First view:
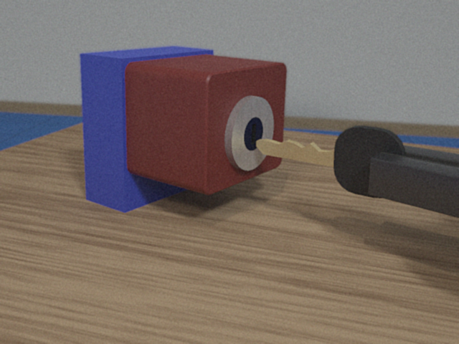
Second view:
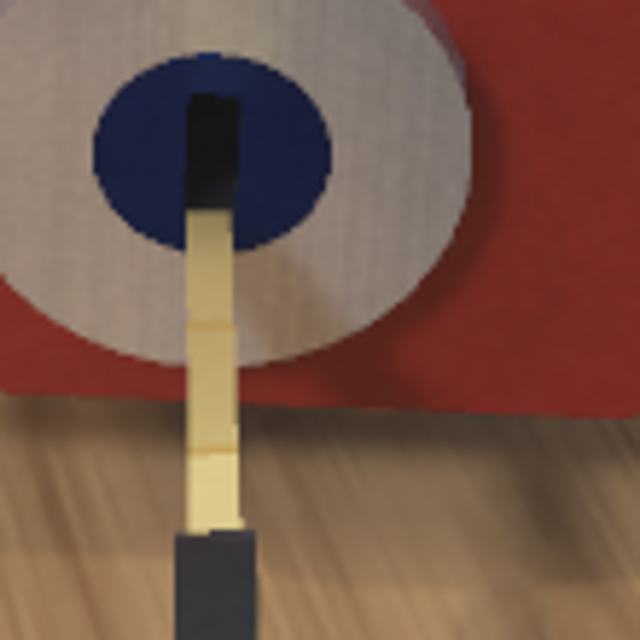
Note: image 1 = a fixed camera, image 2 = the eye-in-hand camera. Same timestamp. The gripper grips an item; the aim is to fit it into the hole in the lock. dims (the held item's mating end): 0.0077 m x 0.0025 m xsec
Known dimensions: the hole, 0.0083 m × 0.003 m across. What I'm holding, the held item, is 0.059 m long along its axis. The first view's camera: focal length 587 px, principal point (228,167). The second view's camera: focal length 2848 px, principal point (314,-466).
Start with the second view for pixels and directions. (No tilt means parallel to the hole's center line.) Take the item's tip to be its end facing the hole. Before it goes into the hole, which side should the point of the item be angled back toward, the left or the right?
It should be angled back toward the right.
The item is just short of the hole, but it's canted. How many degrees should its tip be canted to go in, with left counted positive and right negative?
-2°
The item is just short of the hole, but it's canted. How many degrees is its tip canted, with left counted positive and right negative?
+2°
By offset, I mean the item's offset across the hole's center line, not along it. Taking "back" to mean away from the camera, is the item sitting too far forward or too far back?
too far back
